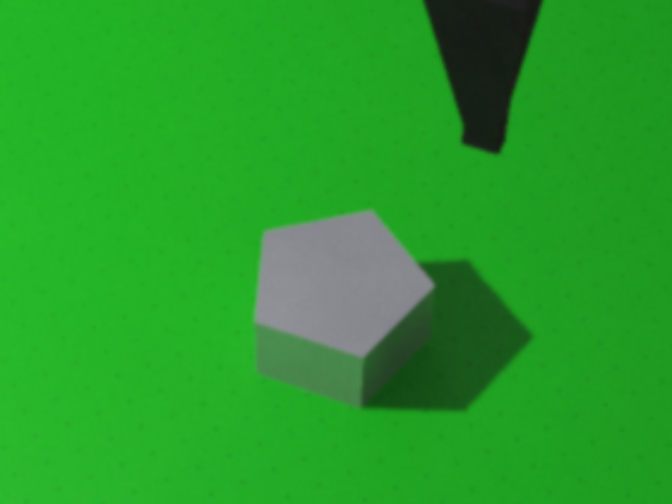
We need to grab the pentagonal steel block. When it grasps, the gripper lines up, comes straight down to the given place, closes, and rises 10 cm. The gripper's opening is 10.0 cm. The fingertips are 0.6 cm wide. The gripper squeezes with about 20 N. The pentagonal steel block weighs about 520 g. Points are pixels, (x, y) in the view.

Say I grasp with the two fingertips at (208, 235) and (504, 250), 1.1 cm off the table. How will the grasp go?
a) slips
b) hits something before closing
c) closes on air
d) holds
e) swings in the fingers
a
